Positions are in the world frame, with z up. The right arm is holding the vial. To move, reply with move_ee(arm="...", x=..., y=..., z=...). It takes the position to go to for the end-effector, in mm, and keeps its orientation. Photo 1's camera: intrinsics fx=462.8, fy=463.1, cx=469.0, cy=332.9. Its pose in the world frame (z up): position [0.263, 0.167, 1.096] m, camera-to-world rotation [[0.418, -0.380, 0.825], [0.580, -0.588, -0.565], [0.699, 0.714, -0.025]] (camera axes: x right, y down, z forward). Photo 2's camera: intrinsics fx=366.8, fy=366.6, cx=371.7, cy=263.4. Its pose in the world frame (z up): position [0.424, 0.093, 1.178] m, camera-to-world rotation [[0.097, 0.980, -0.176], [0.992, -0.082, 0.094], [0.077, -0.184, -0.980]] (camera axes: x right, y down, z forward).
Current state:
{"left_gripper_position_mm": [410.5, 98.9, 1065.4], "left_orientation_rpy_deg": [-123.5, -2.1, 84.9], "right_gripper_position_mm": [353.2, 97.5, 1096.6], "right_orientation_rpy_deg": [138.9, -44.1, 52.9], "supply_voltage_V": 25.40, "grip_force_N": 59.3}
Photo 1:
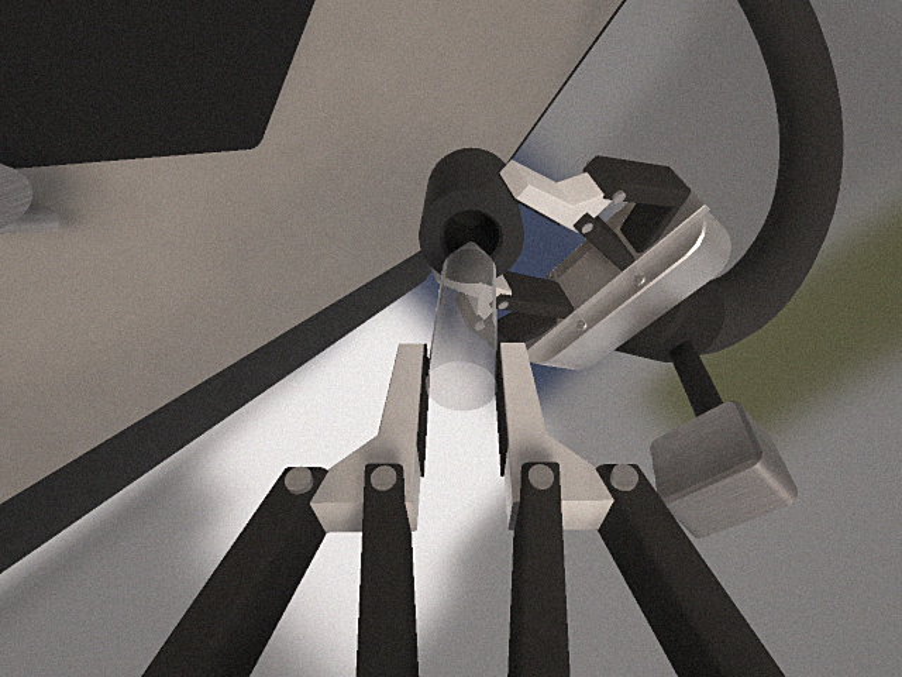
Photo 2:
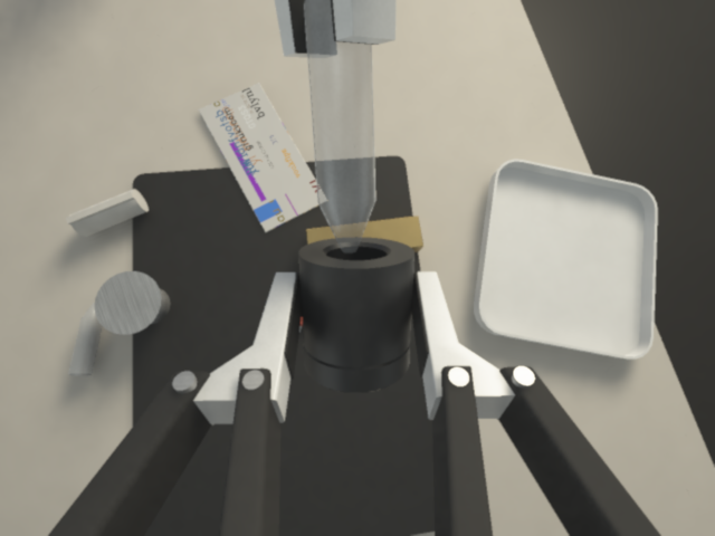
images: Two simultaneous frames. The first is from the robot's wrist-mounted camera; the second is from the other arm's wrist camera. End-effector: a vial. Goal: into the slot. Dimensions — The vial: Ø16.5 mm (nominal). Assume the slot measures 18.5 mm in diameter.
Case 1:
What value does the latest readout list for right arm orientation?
[138.9, -44.1, 52.9]
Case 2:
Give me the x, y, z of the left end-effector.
[410.5, 98.9, 1065.4]
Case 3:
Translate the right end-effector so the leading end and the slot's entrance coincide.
move_ee(arm="right", x=352.8, y=99.8, z=1095.1)
